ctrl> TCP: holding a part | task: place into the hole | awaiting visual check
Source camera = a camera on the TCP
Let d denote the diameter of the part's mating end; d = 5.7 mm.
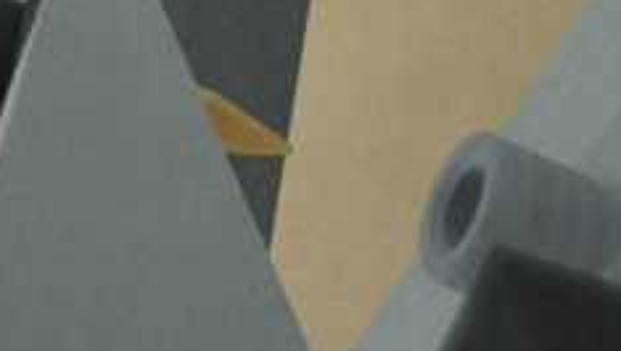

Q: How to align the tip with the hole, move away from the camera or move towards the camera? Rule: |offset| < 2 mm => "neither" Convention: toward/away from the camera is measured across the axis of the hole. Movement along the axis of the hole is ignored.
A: neither
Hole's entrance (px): (455, 203)
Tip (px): (291, 150)
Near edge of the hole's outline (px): (472, 210)
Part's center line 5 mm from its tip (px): (241, 134)
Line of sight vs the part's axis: 73.5°
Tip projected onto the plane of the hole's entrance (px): (446, 218)
